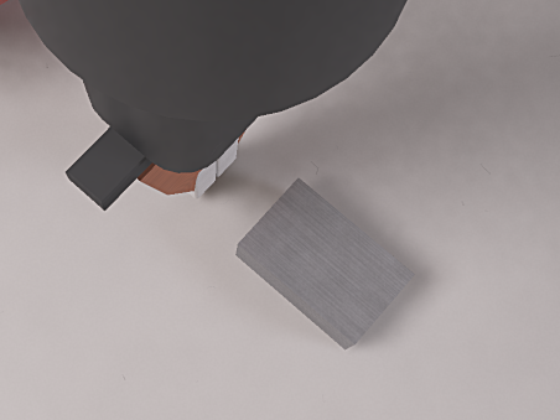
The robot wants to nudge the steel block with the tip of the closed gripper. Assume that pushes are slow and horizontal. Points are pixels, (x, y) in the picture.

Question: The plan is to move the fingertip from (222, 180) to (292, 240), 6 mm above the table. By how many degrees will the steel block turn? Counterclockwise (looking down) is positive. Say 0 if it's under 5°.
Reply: 0
